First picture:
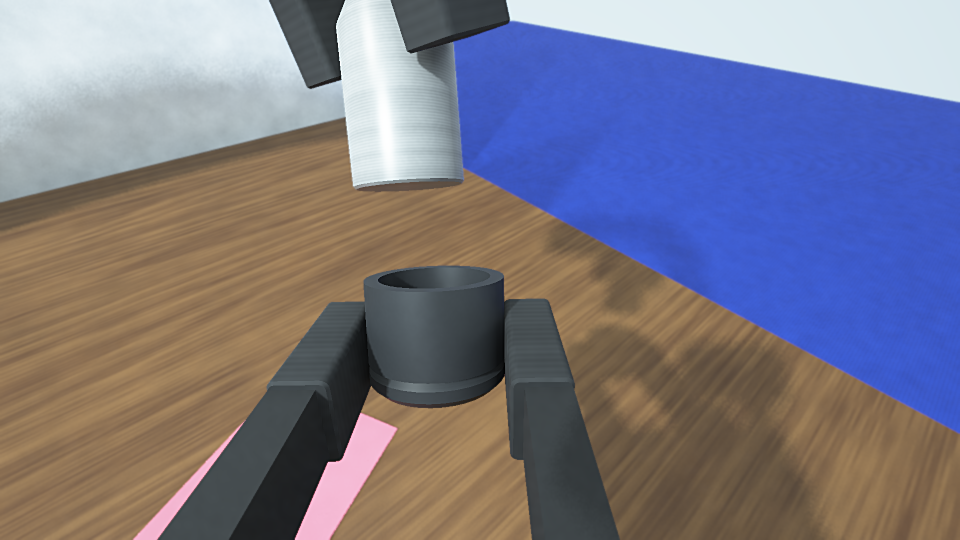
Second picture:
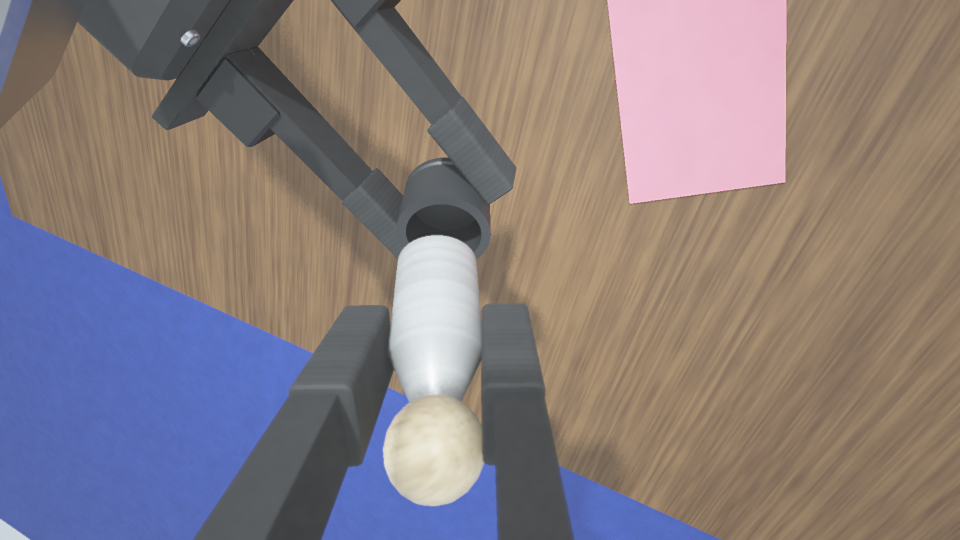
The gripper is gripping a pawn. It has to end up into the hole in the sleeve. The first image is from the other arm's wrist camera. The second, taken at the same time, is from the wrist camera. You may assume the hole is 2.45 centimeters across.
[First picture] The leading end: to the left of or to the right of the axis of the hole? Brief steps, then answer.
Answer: Leading end at (410, 186), hole at (434, 276)
Gap along the axis ≈ 19.4 mm
Pushed straight in, it lands at (414, 281)
Its miss has a component of 20.5 px left
Scale that way ≈ 4.69 px/mm
Offset = 20.5 / 4.69 = 4.4 mm
So: Left

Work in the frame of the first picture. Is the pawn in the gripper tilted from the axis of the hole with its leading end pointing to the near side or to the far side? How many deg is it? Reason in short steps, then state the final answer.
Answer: If it were straight, the pawn would be seen about 92° from end-on
It's seen about 95° from end-on
Its rear end leans 95 - 92 = 3° to the far side, so its leading end points to the near side
So: 3° to the near side

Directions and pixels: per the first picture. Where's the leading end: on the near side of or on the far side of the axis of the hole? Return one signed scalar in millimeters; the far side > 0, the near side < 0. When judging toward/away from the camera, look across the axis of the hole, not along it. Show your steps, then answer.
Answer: The first picture: leading end at (410, 186), hole at (434, 276)
The second picture: leading end at (437, 263), hole at (443, 234)
Let g be the gap along the axis, d the offset away from the first picture's camera, and s the offset to the right in the first picture
s ≈ -4.4 mm
In the first picture it looks 18.3 mm out along the axis: 0.98 g + 0.18 d = 18.3
In the second picture it looks -1.0 mm across the axis (right is positive): 0.83 d - 0.56 s = -1.0
Solving: g = 19.4 mm, d = -4.2 mm
So: -4.2

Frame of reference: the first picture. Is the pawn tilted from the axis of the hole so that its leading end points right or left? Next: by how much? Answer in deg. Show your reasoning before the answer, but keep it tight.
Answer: Leading end at (410, 186)
30 mm back along its center line: (395, 29)
If it were straight, that would be at (402, 26)
The difference has a component of 7.2 px left
At about 5.31 px/mm, that's 7.2 / 5.31 = 1.4 mm
Its rear end leans asin(1.4 / 30) = 3° that way, so its leading end points right
So: 3° right

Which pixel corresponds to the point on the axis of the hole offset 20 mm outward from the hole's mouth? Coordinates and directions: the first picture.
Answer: (431, 184)

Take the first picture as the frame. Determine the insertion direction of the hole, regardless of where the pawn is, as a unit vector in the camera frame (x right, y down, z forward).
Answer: [0.02, 0.99, 0.16]

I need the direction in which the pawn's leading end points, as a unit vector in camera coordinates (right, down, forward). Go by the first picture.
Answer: [0.07, 0.99, 0.12]

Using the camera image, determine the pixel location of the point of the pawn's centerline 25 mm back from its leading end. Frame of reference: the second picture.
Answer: (436, 337)

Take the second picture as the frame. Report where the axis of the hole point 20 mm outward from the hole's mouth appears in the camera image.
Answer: (439, 280)

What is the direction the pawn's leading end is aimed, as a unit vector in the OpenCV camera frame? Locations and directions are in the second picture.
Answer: [-0.07, -0.70, 0.71]

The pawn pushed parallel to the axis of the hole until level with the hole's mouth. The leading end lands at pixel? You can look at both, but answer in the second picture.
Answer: (442, 220)
